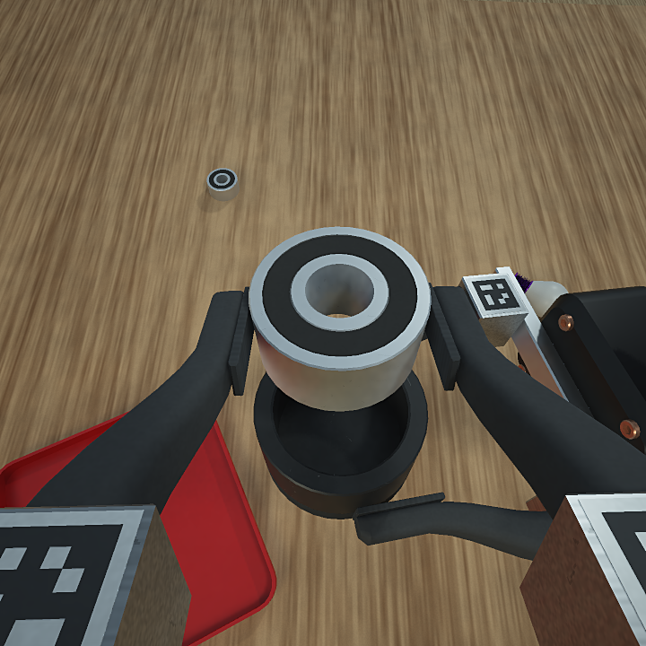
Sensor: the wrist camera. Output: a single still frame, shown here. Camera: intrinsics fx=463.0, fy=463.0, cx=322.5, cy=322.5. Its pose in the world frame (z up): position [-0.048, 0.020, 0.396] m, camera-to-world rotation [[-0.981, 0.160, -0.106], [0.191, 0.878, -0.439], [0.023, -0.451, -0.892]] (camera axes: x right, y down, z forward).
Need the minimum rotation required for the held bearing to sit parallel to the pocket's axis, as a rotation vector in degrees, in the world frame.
[0, 0, 0]
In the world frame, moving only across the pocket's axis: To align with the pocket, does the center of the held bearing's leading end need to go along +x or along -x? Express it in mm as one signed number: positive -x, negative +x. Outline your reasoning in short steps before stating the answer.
Move right ≈ 1.3 mm, along [-0.97, 0.25, 0.04]
Move farther from the camera ≈ -4.7 mm, along [-0.25, -0.96, -0.13]
x: 1.3 × -0.97 + -4.7 × -0.25 = -0.1 mm
Answer: +0.1
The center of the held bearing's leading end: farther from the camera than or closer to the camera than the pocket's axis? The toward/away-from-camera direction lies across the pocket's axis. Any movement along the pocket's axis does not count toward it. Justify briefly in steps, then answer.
Leading end at (337, 338), pocket at (340, 405)
Gap along the axis ≈ 23.5 mm
Pushed straight in, it lands at (336, 388)
Its miss has a component of 17.1 px farther from the camera
Scale that way ≈ 3.66 px/mm
Offset = 17.1 / 3.66 = 4.7 mm
Answer: Farther
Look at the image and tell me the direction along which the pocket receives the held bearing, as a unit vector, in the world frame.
[0.00, 0.14, -0.99]
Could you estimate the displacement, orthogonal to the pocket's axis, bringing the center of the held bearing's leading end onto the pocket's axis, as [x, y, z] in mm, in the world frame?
[-0.1, 4.8, 0.7]
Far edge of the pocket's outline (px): (342, 347)
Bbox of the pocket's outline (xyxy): [272, 348, 408, 473]
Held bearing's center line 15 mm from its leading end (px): (339, 294)
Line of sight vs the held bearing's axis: 33 degrees
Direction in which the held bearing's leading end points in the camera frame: [0.01, 0.57, 0.82]
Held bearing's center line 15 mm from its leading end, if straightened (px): (339, 294)
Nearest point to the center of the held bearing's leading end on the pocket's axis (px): (343, 357)
